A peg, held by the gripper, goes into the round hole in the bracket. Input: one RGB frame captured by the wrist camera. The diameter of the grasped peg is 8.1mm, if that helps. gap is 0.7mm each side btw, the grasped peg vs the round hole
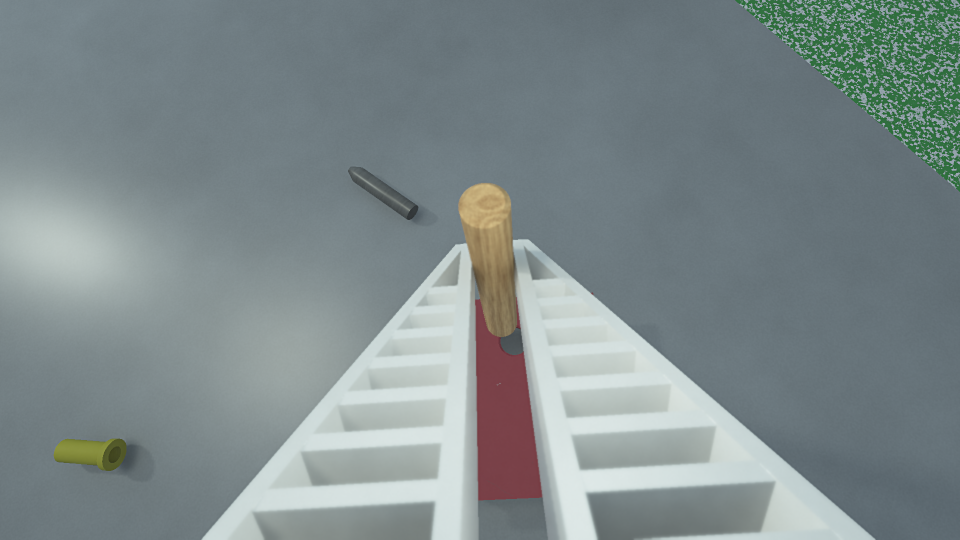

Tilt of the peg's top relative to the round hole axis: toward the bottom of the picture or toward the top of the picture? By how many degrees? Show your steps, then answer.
Leading end at (501, 322)
50 mm back along its center line: (488, 234)
If it were straight, that would be at (499, 261)
The difference has a component of 27.3 px toward the top of the picture
At about 5.53 px/mm, that's 27.3 / 5.53 = 4.9 mm
Its top leans asin(4.9 / 50) = 6° that way, so its leading end points toward the bottom of the picture
=> 6° up
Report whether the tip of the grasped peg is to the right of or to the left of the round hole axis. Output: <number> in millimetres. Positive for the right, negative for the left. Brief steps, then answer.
Leading end at (501, 322), round hole at (514, 340)
Gap along the axis ≈ 38.7 mm
Pushed straight in, it lands at (502, 346)
Its miss has a component of 11.9 px to the left
Scale that way ≈ 2.96 px/mm
Offset = 11.9 / 2.96 = 4.0 mm
=> -4.0
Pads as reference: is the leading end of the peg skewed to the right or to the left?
Right
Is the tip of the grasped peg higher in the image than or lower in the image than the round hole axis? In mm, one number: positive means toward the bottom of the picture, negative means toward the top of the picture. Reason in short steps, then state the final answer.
Leading end at (501, 322), round hole at (514, 340)
Gap along the axis ≈ 38.7 mm
Pushed straight in, it lands at (502, 346)
Its miss has a component of 5.9 px toward the bottom of the picture
Scale that way ≈ 2.95 px/mm
Offset = 5.9 / 2.95 = 2.0 mm
=> 2.0
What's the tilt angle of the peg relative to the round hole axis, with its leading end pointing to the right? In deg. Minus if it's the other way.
2
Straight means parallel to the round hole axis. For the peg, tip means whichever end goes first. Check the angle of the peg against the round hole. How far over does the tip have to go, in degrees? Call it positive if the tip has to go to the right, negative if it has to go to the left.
-2°
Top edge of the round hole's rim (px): (514, 326)
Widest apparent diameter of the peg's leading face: 24 px
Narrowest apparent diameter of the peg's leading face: 23 px
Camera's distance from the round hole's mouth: 17.0 cm
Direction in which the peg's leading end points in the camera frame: [0.08, 0.40, 0.91]
